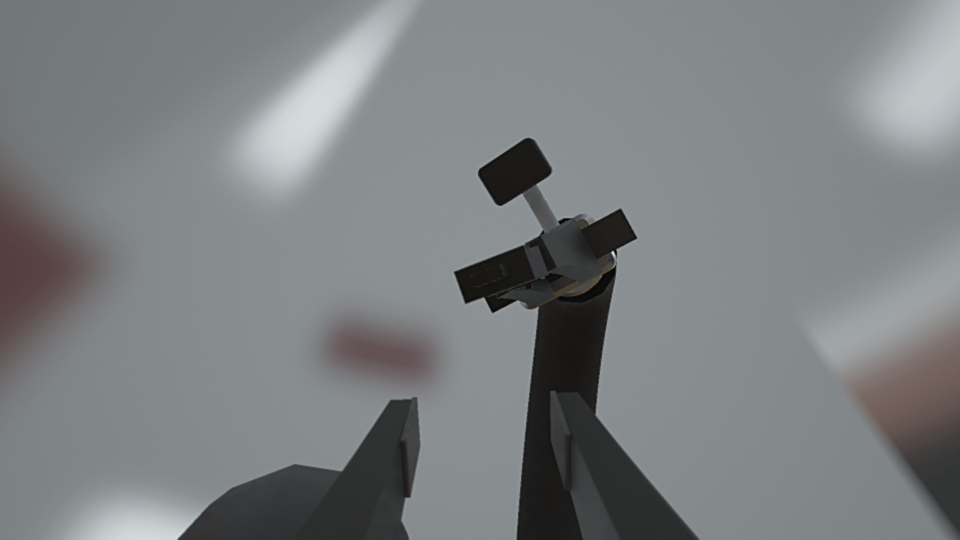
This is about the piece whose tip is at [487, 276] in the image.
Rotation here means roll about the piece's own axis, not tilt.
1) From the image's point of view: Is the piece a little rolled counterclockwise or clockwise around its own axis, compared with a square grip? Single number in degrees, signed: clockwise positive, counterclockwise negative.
8
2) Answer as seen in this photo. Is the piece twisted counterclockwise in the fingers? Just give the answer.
No
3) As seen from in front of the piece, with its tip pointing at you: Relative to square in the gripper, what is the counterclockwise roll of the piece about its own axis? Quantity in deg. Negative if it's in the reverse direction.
-8
